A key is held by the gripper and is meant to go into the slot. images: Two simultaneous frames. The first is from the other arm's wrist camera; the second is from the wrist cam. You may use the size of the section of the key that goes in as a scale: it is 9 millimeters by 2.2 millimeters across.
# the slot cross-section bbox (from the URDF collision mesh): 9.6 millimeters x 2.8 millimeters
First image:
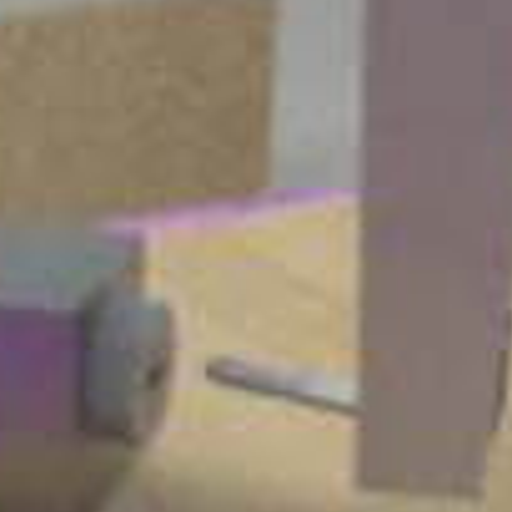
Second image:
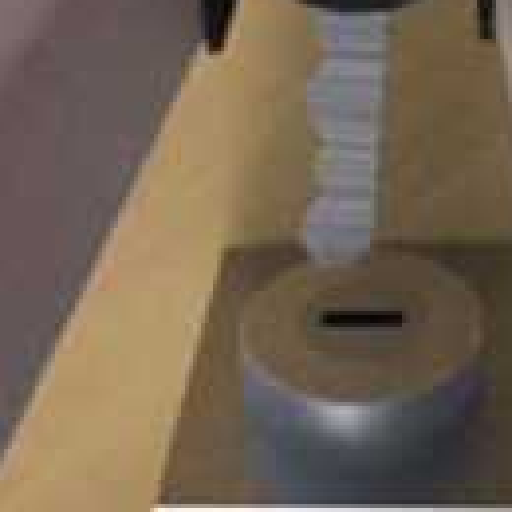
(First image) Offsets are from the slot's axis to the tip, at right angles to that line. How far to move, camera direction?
1.9 mm toward the camera.
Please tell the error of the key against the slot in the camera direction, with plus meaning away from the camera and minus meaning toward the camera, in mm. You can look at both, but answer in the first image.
+1.9 mm
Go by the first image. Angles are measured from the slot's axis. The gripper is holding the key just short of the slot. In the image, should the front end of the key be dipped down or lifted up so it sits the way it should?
down
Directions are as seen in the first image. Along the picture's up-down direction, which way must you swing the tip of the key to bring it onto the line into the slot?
Downward
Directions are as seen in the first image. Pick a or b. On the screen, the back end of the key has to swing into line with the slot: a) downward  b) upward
b
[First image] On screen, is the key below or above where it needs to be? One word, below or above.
above
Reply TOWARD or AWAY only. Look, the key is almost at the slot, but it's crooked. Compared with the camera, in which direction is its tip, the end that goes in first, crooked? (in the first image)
AWAY
